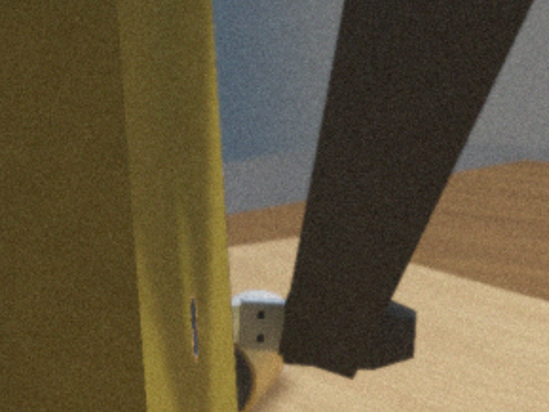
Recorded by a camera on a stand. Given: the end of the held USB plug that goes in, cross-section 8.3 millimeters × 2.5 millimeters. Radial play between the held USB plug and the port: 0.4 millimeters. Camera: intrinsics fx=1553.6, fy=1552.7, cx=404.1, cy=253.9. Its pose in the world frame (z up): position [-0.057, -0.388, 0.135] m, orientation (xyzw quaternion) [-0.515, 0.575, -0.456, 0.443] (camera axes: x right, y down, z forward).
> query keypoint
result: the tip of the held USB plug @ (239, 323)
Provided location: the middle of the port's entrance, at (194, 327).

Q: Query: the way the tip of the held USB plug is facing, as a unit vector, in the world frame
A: [0.11, 0.99, 0.10]
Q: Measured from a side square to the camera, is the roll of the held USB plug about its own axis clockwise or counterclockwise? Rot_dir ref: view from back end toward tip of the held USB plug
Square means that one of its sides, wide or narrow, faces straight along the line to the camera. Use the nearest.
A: counterclockwise
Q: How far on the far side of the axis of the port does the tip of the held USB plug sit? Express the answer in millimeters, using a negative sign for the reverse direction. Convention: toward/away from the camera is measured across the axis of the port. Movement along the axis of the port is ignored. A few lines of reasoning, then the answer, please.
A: Tip at (239, 323), port at (194, 327)
Gap along the axis ≈ 6.8 mm
Pushed straight in, it lands at (195, 324)
Its miss has a component of 1.4 px farther from the camera
Scale that way ≈ 1.37 px/mm
Offset = 1.4 / 1.37 = 1.0 mm
So: 1.0
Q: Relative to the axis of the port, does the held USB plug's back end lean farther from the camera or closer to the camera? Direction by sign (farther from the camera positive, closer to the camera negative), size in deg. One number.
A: 3
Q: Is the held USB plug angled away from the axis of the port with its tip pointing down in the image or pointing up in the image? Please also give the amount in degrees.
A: up, 5°
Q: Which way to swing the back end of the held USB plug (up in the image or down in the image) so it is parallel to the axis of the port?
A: up
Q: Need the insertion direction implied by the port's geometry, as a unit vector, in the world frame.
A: [0.14, 0.99, 0.00]
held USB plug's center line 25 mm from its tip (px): (404, 333)
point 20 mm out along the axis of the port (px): (325, 324)
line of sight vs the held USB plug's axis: 83°
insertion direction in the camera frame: [-1.00, 0.03, 0.07]
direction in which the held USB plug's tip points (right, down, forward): [-1.00, -0.06, 0.02]
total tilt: 6°
